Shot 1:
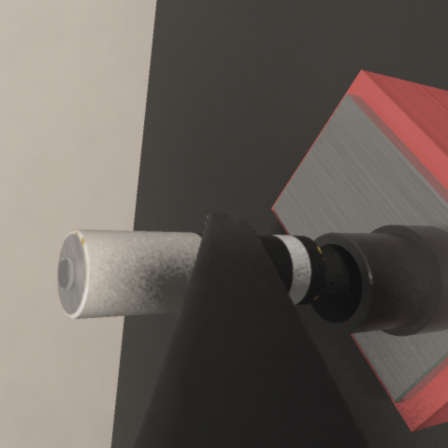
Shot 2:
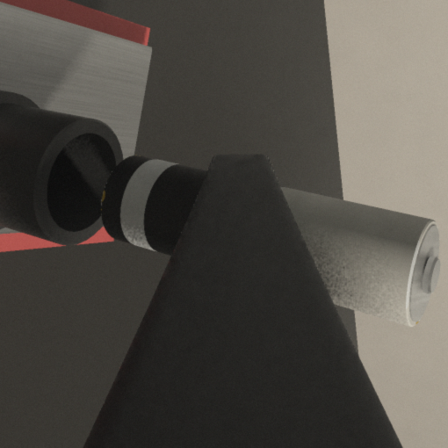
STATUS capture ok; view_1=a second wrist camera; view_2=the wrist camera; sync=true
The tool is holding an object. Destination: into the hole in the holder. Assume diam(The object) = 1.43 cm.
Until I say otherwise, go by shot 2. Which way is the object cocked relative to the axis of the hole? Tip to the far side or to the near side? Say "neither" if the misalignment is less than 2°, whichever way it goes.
neither
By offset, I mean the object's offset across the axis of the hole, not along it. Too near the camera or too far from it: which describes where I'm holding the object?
Too far from it.
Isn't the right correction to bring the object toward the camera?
Yes
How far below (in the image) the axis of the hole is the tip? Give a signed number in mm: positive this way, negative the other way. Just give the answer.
+0.6
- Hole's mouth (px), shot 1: [332, 283]
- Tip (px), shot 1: [302, 269]
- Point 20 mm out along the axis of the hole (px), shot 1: [258, 287]
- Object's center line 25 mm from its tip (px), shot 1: [201, 271]
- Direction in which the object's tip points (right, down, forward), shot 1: [0.83, 0.08, 0.55]
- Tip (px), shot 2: [127, 197]
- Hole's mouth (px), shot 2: [83, 182]
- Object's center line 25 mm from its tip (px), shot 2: [259, 230]
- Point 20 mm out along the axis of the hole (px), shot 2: [181, 206]
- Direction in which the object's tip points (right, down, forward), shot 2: [-0.86, -0.14, 0.48]
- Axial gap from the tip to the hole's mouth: 7.3 mm
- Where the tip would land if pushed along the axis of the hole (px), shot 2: [94, 188]
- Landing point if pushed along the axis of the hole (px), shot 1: [327, 268]
